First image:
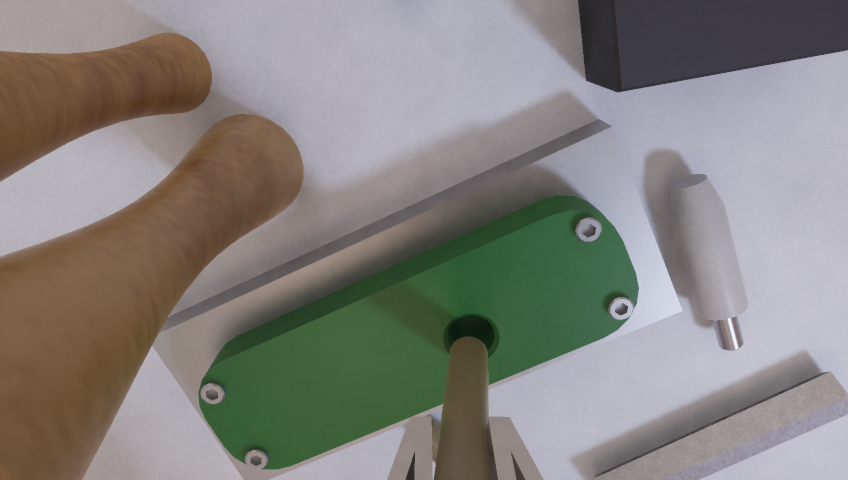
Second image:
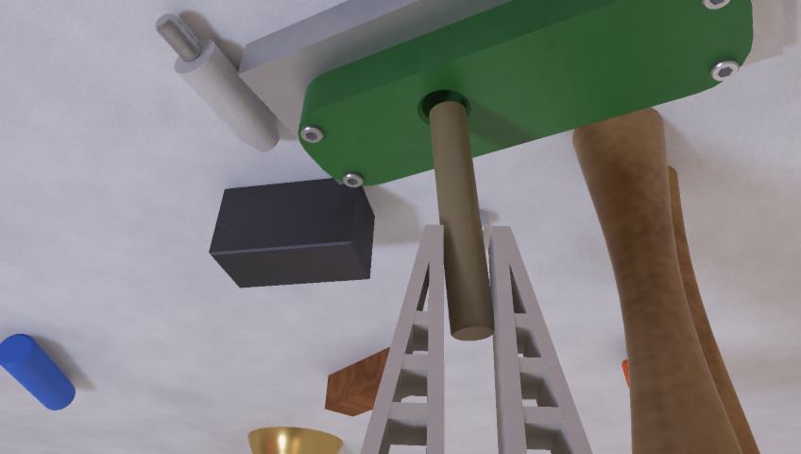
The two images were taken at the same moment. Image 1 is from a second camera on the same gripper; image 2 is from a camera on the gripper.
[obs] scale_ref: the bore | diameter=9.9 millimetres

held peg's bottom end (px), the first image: (468, 353)
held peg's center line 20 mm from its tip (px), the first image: (466, 401)
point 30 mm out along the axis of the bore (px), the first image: (484, 423)
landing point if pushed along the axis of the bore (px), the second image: (447, 102)

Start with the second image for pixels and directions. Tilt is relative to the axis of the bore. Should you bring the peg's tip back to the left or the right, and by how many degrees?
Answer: The right, 5°

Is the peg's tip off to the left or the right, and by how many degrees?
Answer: The left, 5°
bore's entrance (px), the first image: (471, 338)

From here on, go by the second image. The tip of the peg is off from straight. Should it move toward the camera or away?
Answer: away

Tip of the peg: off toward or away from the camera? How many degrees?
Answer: Toward, 4°
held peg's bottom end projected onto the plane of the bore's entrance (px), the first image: (467, 346)
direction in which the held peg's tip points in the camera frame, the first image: [0.09, -0.25, 0.96]
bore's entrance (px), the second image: (443, 109)
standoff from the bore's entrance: 2.9 mm
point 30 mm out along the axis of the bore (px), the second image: (443, 222)

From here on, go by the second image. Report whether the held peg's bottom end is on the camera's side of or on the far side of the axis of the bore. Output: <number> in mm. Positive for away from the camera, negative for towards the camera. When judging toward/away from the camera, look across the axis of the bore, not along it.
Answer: -2.0

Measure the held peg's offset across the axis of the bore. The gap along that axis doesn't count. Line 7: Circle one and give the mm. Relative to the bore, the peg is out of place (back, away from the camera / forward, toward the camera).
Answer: Forward, toward the camera, 2.0 mm
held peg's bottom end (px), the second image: (447, 112)

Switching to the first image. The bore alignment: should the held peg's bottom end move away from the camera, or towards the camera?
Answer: towards

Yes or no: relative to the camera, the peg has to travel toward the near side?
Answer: Yes
